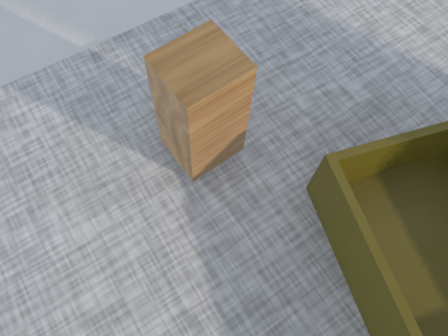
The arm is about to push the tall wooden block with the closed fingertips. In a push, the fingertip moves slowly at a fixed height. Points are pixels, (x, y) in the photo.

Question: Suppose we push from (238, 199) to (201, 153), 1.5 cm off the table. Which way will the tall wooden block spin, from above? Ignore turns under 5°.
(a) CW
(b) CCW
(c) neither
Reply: a
